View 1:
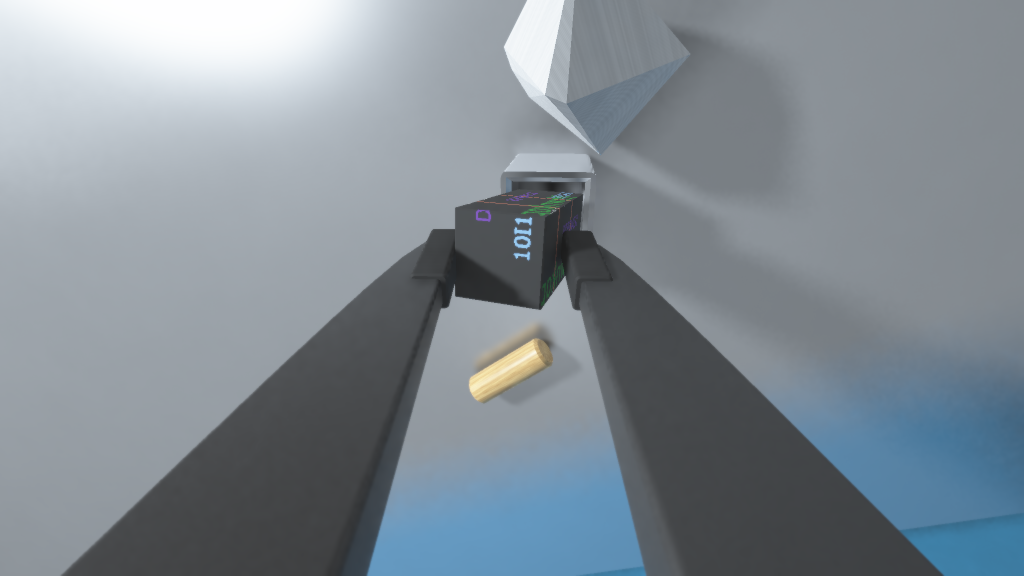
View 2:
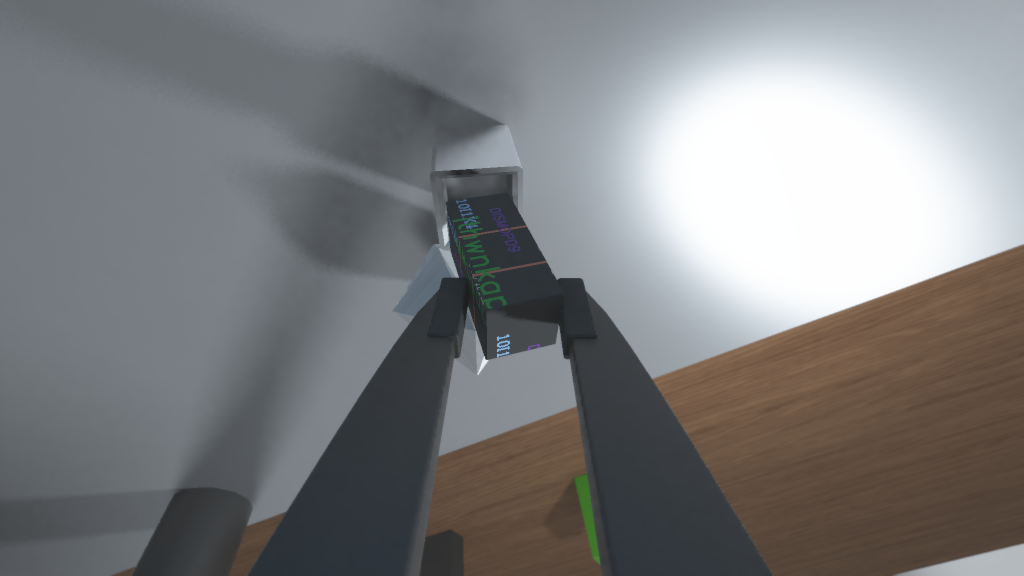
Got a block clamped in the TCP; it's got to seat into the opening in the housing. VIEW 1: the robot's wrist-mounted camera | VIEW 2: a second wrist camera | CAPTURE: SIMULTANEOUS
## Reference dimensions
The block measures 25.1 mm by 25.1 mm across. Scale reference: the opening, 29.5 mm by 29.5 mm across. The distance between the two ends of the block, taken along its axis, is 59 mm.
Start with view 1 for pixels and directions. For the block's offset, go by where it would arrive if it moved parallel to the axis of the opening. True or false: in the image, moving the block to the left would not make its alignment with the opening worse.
True

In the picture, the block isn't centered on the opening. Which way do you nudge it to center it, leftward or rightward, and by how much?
Leftward, 1.0 mm

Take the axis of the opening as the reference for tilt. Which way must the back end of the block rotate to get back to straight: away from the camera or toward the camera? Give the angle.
Away from the camera, 5.6°

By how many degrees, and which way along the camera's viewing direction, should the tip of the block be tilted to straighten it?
5.6° toward the camera

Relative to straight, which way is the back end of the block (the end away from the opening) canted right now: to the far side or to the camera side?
Camera side

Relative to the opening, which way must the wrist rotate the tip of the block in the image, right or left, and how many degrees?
Left, 11.8 degrees

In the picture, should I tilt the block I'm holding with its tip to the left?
Yes

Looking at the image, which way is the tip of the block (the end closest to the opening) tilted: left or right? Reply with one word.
right
